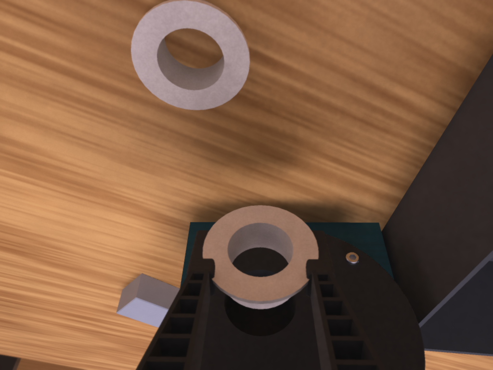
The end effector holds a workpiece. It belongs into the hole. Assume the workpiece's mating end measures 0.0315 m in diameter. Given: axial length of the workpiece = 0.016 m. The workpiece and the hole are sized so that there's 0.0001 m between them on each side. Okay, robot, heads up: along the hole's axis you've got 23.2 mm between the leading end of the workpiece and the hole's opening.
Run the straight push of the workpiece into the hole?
Yes. It's lined up and straight, so push it straight in.
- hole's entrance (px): x=260, y=300
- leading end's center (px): x=260, y=272
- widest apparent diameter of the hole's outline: 72 px
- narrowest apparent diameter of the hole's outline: 66 px
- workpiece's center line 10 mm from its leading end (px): x=260, y=257
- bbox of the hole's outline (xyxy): [224, 269, 296, 335]
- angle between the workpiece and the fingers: 72 deg
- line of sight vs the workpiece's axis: 32 deg
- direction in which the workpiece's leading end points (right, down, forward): [0.03, 0.70, 0.71]
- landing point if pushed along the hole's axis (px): x=260, y=300
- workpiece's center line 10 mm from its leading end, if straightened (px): x=260, y=258
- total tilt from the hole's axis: 0 deg
